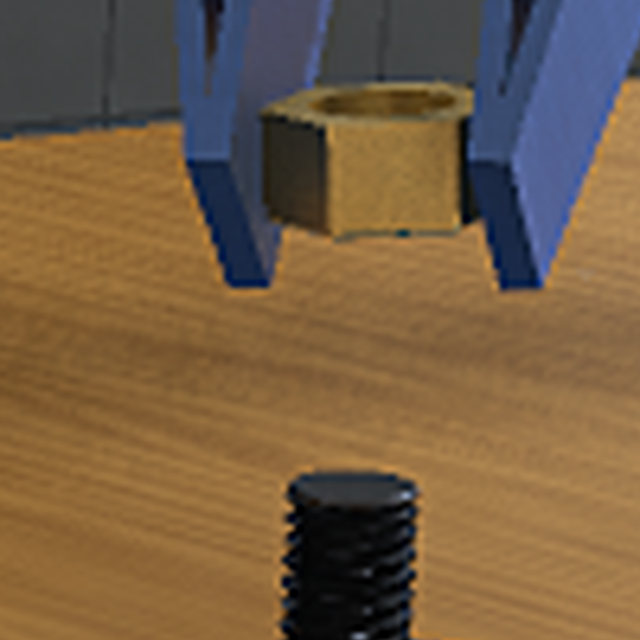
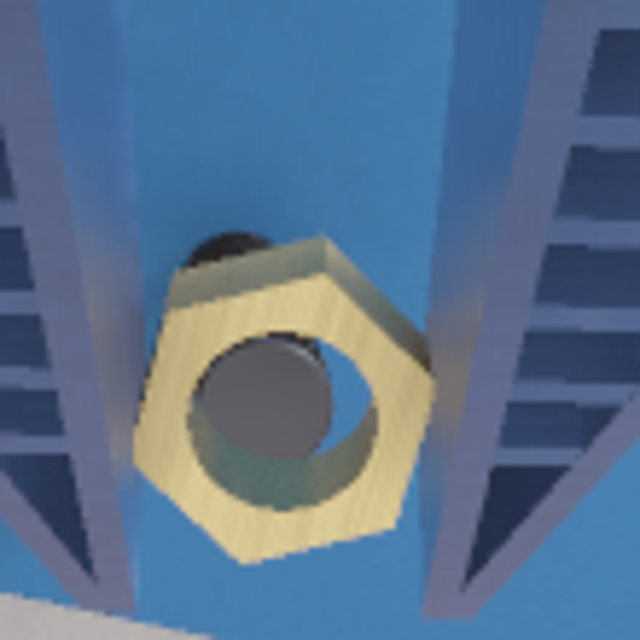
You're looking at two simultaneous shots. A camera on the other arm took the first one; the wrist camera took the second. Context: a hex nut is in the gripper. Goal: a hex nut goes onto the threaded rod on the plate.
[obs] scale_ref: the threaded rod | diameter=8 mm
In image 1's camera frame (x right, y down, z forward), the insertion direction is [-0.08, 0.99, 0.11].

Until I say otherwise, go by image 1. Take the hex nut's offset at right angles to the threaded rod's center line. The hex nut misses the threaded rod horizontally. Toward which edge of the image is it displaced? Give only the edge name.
right

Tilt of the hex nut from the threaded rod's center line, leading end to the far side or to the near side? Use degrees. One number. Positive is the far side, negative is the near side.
+2

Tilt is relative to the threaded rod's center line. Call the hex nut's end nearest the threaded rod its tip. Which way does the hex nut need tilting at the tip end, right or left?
Left

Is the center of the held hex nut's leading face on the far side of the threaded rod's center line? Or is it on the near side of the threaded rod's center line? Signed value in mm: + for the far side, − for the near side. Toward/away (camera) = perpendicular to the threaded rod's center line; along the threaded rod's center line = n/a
+6.1

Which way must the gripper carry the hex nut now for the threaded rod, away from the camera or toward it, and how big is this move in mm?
Toward the camera, 6.1 mm.
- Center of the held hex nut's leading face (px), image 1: [387, 214]
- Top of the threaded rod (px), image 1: [353, 484]
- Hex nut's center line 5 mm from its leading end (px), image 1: [384, 132]
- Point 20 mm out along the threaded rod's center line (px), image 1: [372, 149]
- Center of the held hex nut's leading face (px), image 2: [284, 375]
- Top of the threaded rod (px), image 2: [264, 407]
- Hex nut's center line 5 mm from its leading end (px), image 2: [283, 409]
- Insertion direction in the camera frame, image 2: [-0.16, -0.35, 0.92]
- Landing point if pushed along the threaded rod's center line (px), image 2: [263, 298]
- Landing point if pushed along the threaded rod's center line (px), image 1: [373, 461]

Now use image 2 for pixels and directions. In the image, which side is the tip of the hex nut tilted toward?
Right

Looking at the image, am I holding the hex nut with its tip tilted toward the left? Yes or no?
No
